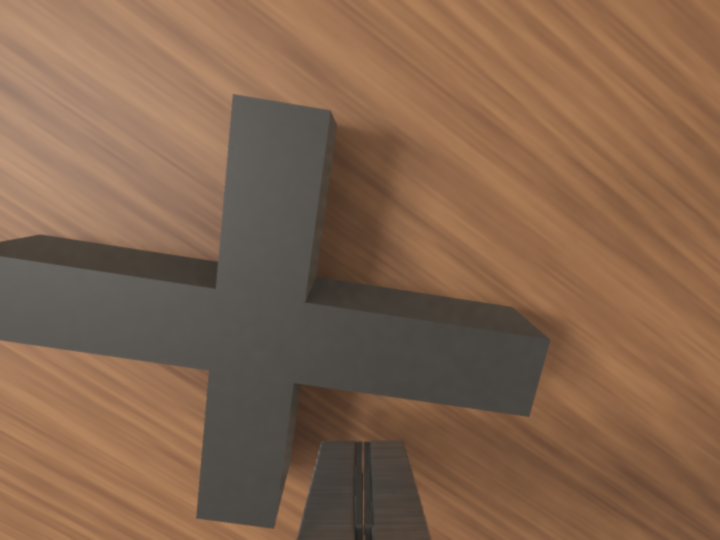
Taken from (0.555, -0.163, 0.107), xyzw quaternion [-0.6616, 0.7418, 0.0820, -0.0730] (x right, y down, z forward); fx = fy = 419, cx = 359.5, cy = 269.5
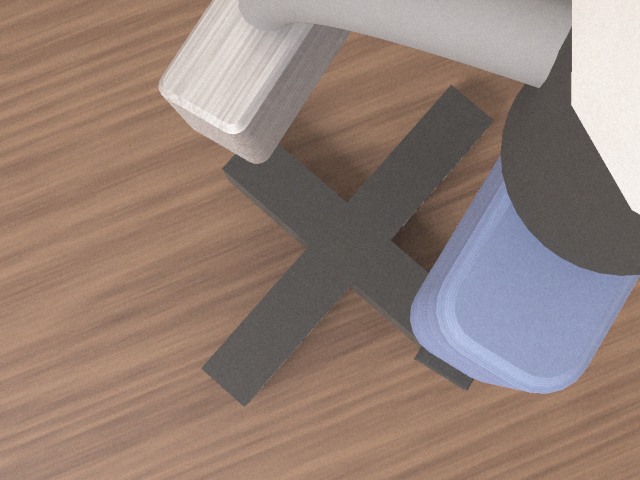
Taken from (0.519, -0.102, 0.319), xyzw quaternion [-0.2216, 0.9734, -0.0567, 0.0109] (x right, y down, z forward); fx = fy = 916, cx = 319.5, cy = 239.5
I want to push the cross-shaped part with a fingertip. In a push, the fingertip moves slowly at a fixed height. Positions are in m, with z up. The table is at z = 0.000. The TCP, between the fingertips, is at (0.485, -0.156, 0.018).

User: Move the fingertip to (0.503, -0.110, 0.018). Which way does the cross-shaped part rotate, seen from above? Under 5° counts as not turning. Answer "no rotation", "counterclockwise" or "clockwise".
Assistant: clockwise

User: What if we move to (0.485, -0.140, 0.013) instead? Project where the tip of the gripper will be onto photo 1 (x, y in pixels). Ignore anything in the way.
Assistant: (302, 462)

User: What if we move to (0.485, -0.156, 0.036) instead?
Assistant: (363, 533)
